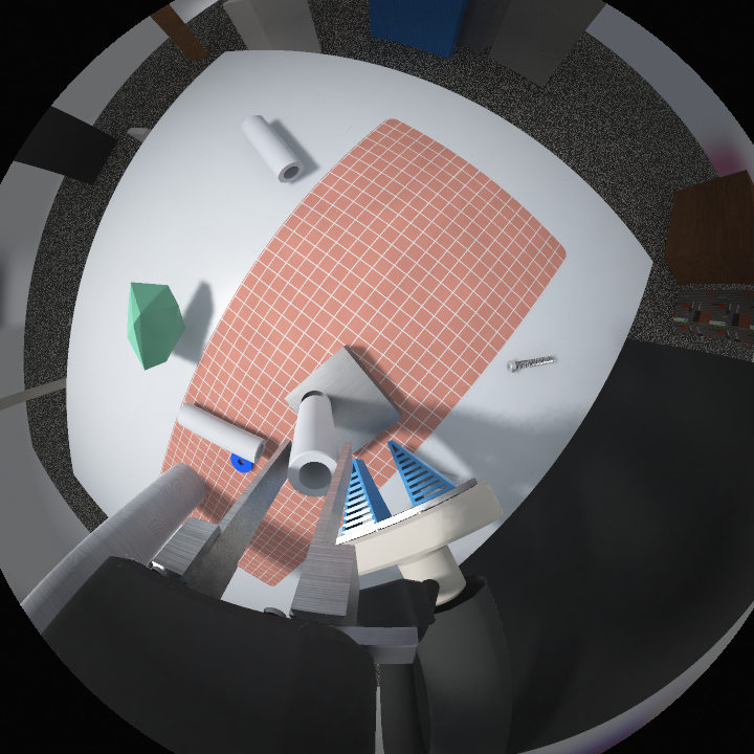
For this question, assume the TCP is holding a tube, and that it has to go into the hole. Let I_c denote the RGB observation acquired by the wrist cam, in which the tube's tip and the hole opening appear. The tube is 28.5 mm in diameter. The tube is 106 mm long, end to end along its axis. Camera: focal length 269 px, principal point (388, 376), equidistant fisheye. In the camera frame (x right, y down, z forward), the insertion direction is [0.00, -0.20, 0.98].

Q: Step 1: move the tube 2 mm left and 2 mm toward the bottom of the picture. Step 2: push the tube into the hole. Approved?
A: Not yet. That move goes the wrong way. Tilt the tube's back end 14° left, pivoting on its tip. Move the tube 2 mm left and 2 mm toward the top of the picture. Then slide it straight in.

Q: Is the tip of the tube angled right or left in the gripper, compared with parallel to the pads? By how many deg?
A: Left, 14°
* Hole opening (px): (315, 405)
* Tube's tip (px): (315, 411)
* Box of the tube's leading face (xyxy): [299, 395, 331, 426]
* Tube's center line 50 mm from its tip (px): (314, 433)
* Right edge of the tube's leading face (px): (331, 410)
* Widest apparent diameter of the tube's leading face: 32 px
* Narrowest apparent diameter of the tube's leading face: 31 px
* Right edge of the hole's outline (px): (331, 406)
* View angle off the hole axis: 23°
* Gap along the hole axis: 9 mm
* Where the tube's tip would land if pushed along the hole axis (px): (317, 407)
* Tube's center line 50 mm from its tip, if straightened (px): (297, 433)
